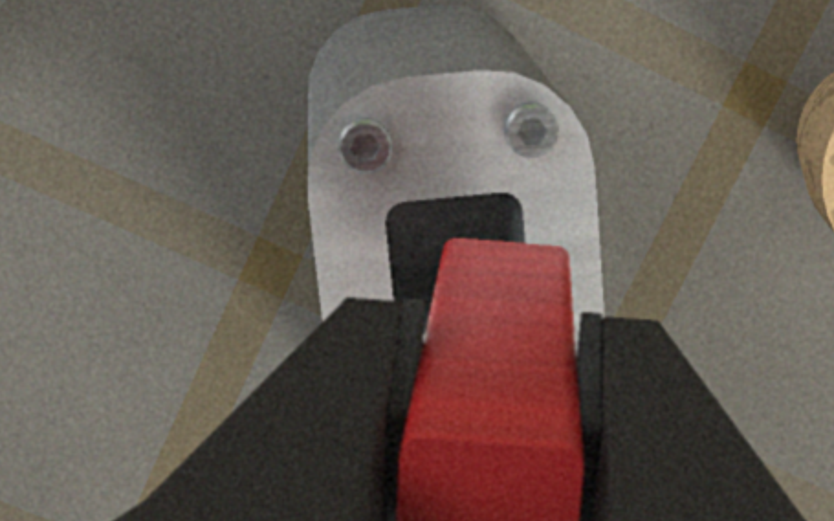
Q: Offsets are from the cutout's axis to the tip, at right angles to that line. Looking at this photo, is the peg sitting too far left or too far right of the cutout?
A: It's sitting too far right.
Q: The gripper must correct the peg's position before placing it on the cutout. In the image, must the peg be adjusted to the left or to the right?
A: To the left
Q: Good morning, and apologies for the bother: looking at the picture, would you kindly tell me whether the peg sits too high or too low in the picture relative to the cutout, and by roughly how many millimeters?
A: Too low, by 1 mm
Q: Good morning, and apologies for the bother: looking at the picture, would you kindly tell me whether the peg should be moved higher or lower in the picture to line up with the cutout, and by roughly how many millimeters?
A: Higher, by 1 mm
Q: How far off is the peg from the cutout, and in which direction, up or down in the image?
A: 1 mm down
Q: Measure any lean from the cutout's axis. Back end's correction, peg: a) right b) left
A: a
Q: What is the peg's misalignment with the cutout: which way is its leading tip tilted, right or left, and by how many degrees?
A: Right, 7 degrees
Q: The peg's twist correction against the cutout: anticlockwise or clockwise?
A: The twist correction is anticlockwise.
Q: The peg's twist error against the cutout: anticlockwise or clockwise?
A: The twist error is clockwise.
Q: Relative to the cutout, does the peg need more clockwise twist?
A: No.
